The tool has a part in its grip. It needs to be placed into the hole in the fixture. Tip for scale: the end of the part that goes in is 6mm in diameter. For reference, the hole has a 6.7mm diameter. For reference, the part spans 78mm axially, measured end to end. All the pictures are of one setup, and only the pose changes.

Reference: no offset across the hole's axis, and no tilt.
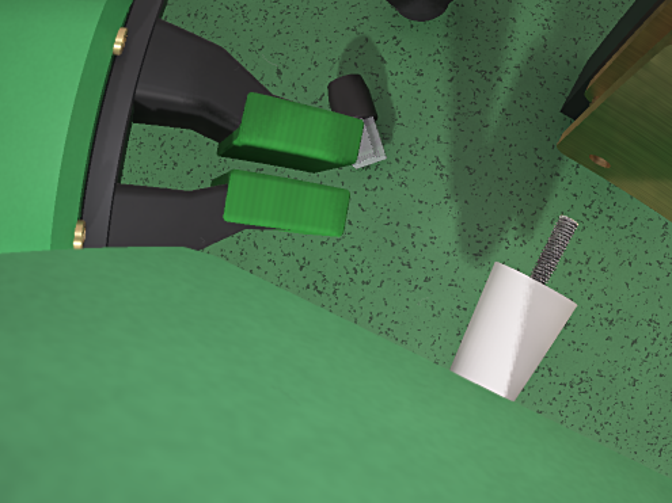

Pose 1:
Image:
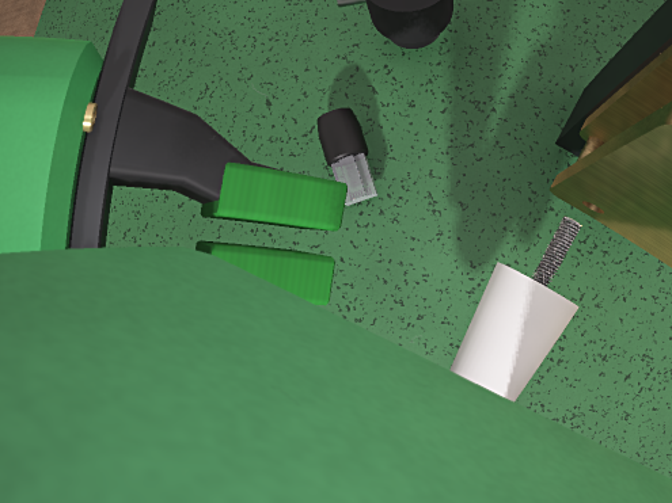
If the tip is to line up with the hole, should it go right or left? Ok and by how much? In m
Right, 0.0032 m
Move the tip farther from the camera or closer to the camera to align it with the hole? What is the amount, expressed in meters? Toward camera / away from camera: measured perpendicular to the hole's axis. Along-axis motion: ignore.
Closer, 0.0010 m

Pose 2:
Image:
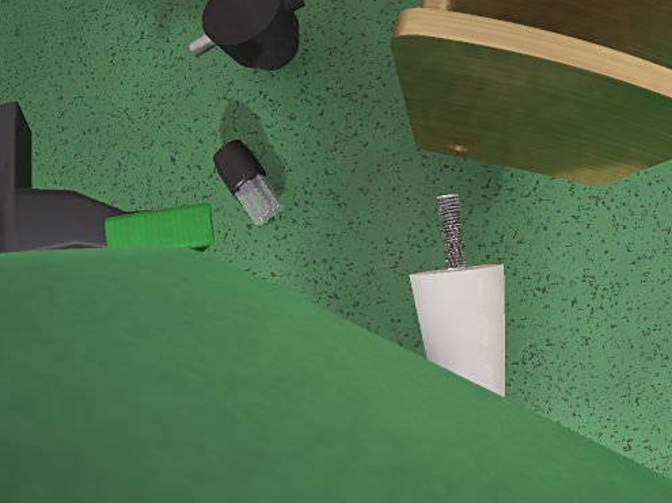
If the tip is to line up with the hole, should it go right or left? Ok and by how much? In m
Left, 0.0001 m
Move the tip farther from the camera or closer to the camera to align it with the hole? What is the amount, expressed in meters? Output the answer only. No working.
Farther, 0.0060 m

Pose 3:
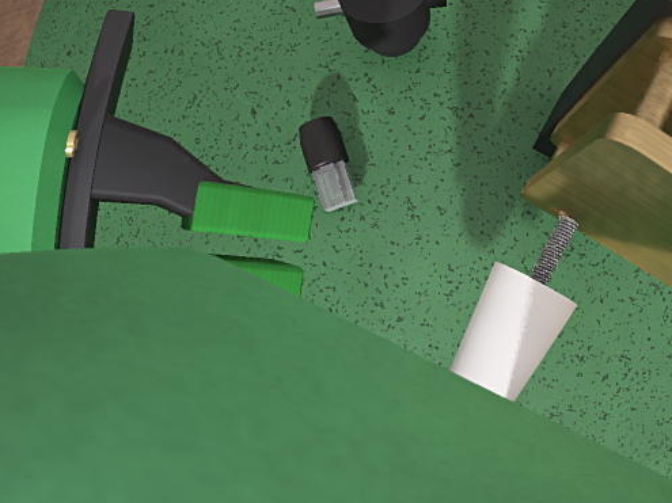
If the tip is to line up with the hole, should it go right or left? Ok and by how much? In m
Left, 0.0028 m
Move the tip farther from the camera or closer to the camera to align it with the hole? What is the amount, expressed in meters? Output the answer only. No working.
Farther, 0.0013 m

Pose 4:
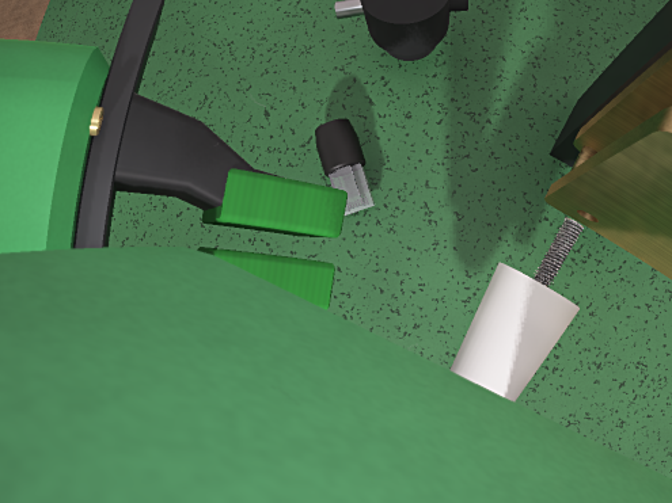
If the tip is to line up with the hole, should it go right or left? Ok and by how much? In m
Right, 0.0023 m
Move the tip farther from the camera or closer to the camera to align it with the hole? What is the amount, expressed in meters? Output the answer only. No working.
Farther, 0.0012 m

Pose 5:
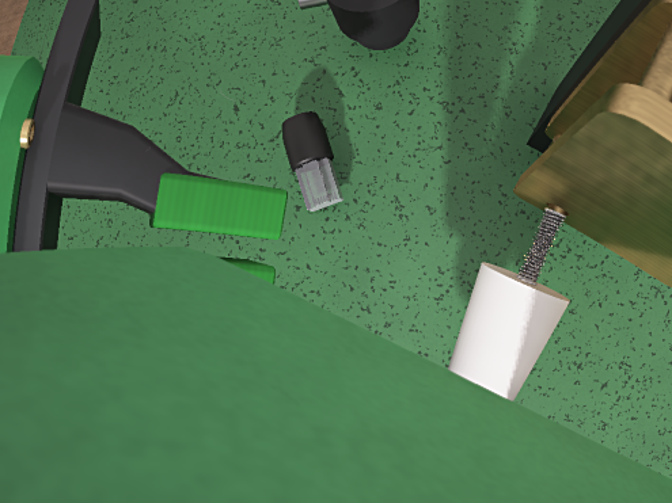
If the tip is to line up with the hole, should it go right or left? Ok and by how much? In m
Right, 0.0001 m
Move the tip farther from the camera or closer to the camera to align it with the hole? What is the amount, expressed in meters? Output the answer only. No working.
Closer, 0.0012 m

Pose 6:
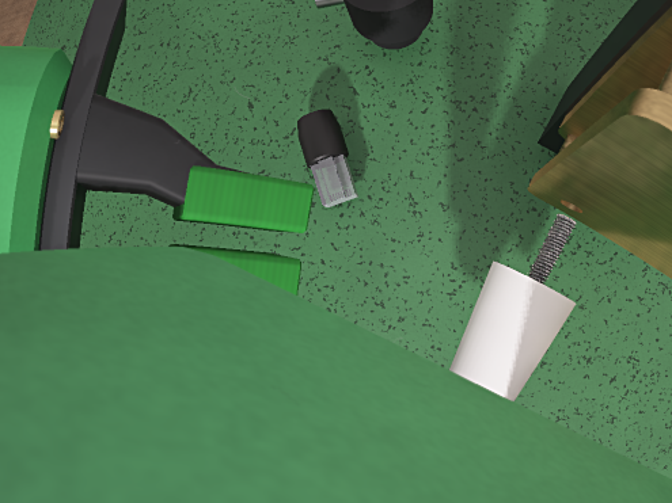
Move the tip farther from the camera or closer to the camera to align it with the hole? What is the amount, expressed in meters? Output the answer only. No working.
Closer, 0.0040 m

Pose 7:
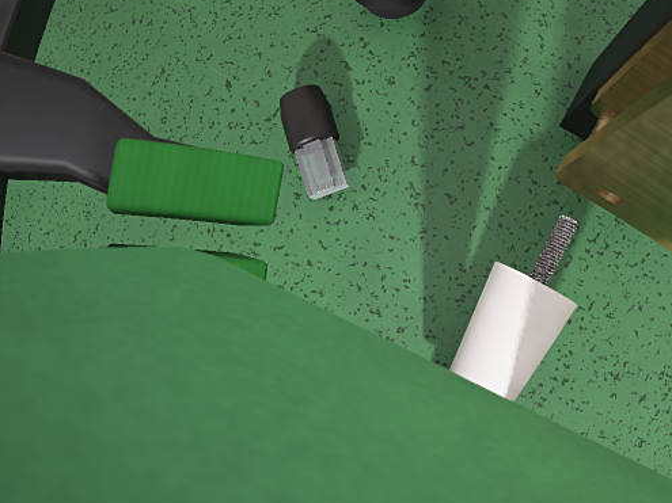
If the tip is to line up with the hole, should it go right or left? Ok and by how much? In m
Right, 0.0061 m
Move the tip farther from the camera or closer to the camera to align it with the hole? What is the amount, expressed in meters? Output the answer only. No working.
Closer, 0.0284 m
